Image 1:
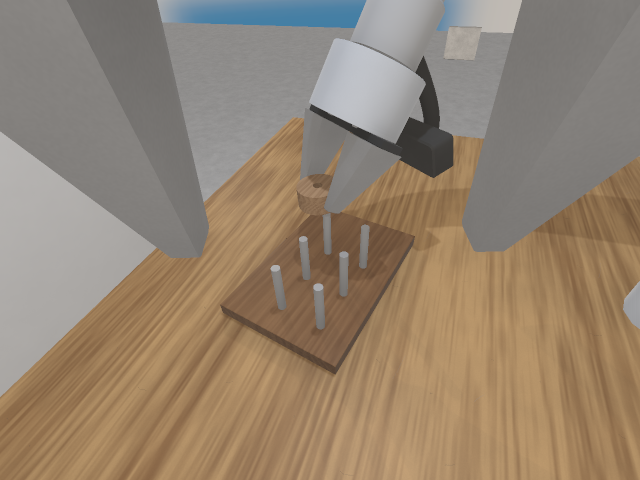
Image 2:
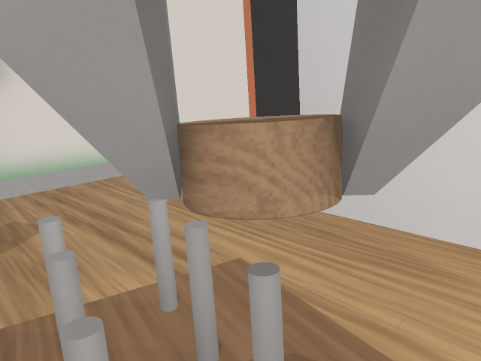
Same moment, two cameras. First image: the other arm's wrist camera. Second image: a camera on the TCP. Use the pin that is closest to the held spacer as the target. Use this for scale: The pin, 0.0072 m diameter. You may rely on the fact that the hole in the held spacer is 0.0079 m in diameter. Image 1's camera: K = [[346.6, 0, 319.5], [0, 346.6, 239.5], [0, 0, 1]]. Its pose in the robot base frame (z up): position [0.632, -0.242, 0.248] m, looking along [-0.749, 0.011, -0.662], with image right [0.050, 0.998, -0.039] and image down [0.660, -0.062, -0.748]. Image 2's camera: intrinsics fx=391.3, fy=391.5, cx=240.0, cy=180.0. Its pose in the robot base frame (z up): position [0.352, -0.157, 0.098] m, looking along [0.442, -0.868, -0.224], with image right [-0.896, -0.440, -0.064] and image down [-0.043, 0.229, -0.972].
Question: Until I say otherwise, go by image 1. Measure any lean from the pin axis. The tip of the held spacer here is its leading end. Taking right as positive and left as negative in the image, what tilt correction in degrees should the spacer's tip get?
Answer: -2.2°
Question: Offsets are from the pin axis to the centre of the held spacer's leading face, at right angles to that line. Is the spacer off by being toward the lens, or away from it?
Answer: Toward the lens, 2.4 mm.
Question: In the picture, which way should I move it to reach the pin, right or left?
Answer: right
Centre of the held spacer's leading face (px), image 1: (319, 202)
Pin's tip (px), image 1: (326, 214)
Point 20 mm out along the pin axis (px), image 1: (326, 195)
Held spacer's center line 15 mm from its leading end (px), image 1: (317, 188)
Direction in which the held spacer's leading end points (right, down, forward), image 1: [0.08, 0.74, 0.67]
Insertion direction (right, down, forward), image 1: [0.04, 0.75, 0.66]
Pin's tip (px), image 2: (263, 269)
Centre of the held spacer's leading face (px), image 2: (262, 197)
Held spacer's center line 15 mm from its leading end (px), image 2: (259, 132)
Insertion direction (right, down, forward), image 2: [0.06, 0.97, 0.22]
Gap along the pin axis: 14.6 mm
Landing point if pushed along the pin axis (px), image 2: (265, 256)
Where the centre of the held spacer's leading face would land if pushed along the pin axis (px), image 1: (319, 216)
